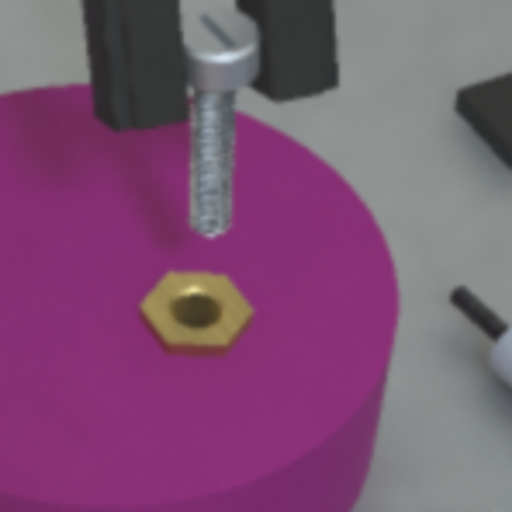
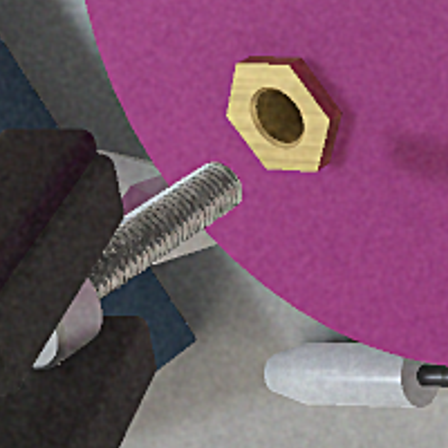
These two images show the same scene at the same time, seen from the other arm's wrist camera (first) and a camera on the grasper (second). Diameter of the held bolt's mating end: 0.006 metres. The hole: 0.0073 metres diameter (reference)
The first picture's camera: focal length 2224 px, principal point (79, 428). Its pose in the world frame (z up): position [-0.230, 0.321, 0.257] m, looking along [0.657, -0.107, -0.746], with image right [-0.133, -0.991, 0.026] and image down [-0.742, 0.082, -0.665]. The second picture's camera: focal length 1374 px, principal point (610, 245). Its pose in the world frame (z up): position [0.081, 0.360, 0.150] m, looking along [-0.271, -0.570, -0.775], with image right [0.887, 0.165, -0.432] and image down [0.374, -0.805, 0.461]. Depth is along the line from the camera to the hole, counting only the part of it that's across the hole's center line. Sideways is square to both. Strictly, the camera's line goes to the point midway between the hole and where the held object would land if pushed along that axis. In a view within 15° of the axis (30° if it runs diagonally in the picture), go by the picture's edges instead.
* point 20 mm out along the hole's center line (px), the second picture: (167, 186)
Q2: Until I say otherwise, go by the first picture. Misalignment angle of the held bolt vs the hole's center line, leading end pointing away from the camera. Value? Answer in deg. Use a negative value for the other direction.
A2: -2
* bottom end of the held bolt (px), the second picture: (222, 184)
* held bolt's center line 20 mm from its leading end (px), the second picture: (105, 262)
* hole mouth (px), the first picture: (196, 308)
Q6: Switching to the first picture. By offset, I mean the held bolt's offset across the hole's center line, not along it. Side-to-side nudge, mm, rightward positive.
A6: -1 mm
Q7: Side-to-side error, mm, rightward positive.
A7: 1 mm
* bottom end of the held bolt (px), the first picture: (209, 222)
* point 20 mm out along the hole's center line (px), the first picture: (206, 205)
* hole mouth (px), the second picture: (277, 118)
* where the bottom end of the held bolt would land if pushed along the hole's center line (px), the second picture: (295, 136)
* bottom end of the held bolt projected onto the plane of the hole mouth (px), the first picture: (203, 293)
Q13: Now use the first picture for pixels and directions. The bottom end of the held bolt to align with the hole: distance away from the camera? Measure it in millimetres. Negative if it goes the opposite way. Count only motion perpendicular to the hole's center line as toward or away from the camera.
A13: -3
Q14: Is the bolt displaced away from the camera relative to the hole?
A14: Yes
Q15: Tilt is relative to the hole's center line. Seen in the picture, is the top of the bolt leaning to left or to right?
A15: left
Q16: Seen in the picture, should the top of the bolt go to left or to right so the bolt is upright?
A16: right
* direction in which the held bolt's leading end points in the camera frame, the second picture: [0.39, -0.45, 0.80]
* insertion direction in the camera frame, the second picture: [0.43, -0.46, 0.78]
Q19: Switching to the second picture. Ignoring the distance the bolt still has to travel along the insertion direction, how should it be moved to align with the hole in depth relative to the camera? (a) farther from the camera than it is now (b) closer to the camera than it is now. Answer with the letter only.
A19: a
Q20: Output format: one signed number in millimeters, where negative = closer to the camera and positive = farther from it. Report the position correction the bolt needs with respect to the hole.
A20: 1
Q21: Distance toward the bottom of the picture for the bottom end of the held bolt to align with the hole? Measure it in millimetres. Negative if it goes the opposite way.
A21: -3
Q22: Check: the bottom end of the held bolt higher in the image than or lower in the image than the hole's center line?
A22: lower
